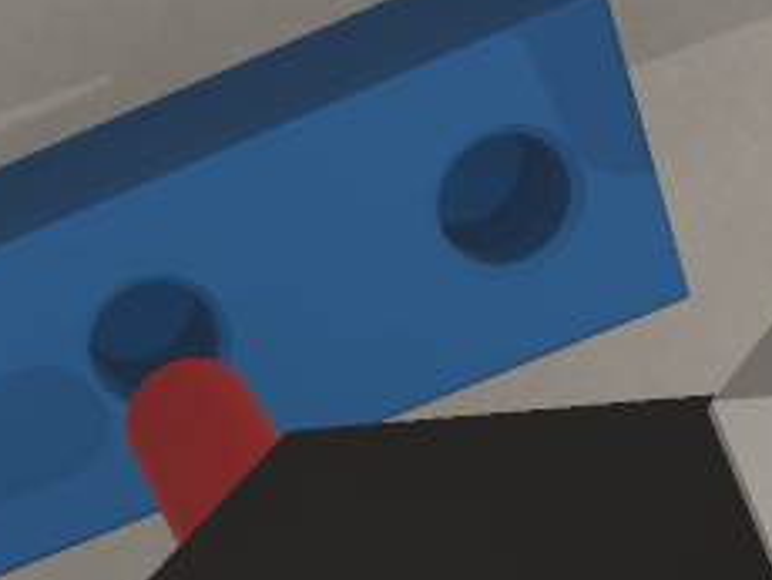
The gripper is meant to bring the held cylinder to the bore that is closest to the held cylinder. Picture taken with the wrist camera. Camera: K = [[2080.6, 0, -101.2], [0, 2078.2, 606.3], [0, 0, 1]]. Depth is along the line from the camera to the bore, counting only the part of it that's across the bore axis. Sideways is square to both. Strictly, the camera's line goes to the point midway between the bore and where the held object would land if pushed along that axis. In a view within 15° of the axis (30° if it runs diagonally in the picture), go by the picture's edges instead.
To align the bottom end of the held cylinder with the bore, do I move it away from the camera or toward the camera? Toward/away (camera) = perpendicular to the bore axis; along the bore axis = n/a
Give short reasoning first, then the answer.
Leading end at [186, 413], bore at [155, 348]
Gap along the axis ≈ 7.4 mm
Pushed straight in, it lands at [171, 381]
Its miss has a component of 36.4 px away from the camera
Scale that way ≈ 12.46 px/mm
Offset = 36.4 / 12.46 = 2.9 mm
=> Toward
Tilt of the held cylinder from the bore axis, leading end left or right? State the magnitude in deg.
Left, 2°
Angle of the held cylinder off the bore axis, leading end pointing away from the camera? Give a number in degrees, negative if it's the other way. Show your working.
Leading end at [186, 413]
10 mm back along its center line: [217, 467]
If it were straight, that would be at [209, 461]
The difference has a component of 8.8 px away from the camera
At about 13.49 px/mm, that's 8.8 / 13.49 = 0.7 mm
Its back end leans asin(0.7 / 10) = 4° that way, so its leading end points toward the camera
=> -4
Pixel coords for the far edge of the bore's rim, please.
[182, 403]
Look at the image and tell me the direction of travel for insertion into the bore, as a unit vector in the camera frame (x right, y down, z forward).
[-0.03, -0.41, 0.91]
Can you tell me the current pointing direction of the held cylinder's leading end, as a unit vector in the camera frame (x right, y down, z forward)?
[-0.09, -0.45, 0.89]
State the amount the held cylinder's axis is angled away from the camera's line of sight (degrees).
25°
